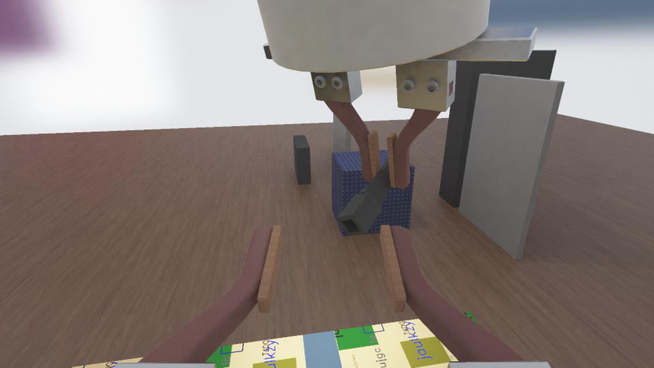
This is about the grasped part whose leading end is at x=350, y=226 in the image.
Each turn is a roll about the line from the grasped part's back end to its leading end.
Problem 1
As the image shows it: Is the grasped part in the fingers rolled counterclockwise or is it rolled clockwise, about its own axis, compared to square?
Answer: counterclockwise

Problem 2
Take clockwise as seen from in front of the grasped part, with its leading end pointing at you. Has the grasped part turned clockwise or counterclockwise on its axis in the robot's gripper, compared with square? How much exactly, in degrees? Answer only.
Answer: 30 degrees counterclockwise

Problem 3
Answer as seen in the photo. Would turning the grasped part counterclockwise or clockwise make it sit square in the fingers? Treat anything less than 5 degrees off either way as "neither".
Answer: clockwise
